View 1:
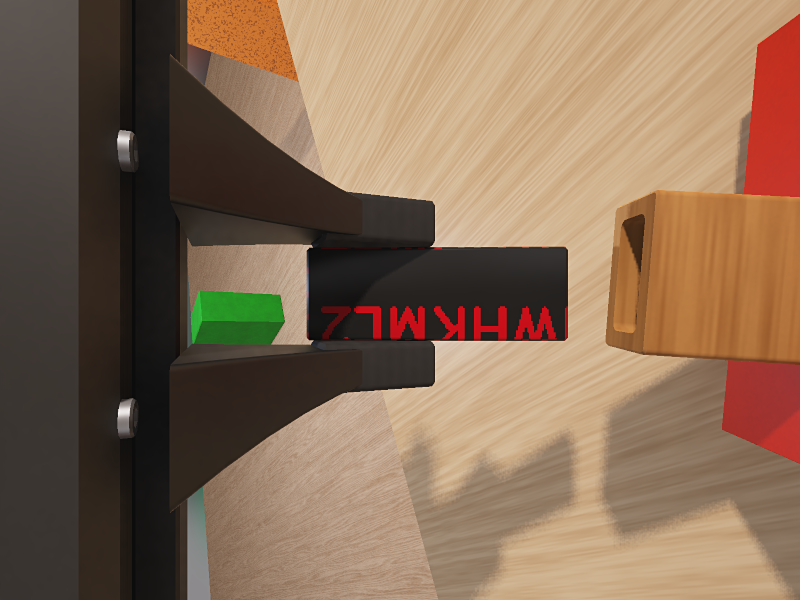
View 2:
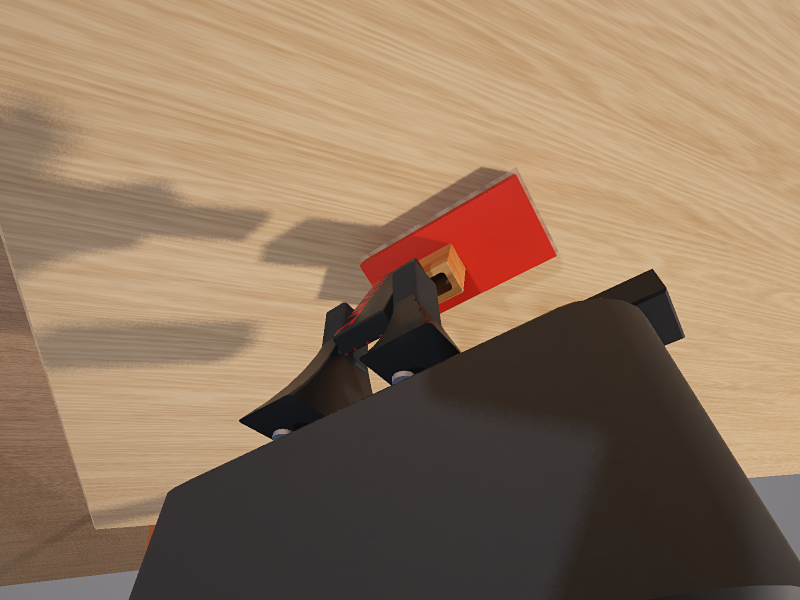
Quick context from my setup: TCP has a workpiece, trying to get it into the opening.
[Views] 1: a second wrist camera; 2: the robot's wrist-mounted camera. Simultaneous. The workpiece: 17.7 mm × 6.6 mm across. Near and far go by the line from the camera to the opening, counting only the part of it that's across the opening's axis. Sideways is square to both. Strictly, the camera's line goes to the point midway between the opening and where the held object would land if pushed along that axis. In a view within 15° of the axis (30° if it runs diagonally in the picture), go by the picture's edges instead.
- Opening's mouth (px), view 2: (426, 291)
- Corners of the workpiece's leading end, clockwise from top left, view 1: (558, 253), (567, 248), (567, 338), (558, 336)
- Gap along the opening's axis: 6.7 mm

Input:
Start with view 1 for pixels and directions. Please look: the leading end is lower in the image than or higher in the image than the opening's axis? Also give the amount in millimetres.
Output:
Lower, 4.2 mm

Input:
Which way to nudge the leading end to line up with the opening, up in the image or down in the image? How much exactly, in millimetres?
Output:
Up, 4.2 mm

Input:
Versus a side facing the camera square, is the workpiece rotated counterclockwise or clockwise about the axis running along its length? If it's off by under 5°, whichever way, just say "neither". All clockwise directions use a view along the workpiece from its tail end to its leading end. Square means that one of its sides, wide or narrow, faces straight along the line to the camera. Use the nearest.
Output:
neither
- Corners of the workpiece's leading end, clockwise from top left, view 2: (379, 280), (415, 258), (424, 271), (387, 292)
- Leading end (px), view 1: (562, 294)
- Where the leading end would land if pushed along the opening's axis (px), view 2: (404, 270)
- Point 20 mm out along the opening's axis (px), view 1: (506, 267)

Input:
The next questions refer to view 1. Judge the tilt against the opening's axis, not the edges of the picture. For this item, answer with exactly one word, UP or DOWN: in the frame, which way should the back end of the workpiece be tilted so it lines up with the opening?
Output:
UP

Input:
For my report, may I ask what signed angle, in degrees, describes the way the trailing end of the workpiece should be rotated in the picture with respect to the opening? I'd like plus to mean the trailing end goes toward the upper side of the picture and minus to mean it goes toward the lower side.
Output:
+4°
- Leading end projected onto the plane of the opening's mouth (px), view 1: (598, 296)

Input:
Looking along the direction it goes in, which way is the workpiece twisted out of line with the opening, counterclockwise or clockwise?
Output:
It's twisted 2° counterclockwise out of line.

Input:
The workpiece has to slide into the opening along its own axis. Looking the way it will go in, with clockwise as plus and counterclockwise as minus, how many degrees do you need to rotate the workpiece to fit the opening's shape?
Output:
+2°

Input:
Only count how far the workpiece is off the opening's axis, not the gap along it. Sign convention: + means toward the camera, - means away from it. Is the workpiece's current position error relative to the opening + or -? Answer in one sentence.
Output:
The error is -.

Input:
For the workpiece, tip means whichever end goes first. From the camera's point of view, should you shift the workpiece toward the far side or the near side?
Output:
The near side
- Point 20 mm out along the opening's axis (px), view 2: (420, 309)
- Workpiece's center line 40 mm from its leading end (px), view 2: (371, 320)
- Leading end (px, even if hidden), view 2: (401, 275)
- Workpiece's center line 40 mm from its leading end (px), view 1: (356, 294)
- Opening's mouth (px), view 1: (628, 274)

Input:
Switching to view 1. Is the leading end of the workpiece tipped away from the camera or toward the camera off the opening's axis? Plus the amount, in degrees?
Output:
0°
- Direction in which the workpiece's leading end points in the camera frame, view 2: [0.21, -0.40, 0.89]

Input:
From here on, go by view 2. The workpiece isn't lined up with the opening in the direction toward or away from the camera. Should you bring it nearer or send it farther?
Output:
Farther

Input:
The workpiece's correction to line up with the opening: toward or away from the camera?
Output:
Away
